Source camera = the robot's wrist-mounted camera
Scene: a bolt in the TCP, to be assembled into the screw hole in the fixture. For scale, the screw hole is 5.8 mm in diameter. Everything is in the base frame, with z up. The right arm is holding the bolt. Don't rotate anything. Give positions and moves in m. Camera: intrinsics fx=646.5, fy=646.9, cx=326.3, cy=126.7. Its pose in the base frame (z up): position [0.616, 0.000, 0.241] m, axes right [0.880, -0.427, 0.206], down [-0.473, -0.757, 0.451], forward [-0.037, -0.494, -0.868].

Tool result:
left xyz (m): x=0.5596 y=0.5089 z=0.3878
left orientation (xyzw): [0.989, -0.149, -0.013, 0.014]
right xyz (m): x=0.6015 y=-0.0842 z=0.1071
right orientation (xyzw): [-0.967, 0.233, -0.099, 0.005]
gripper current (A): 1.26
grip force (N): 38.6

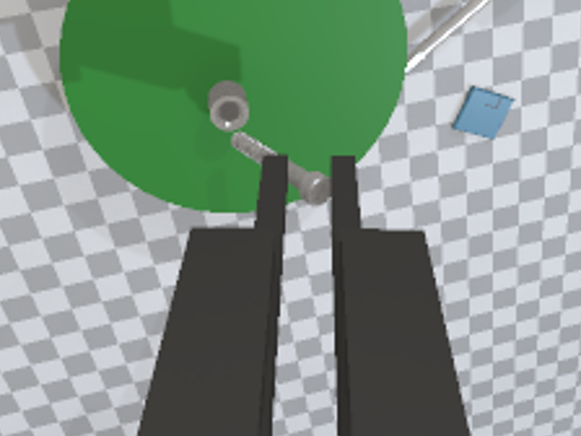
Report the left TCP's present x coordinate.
0.5596 m
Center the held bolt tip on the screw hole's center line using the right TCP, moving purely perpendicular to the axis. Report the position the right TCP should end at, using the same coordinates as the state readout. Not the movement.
x=0.6029 y=-0.0774 z=0.1071
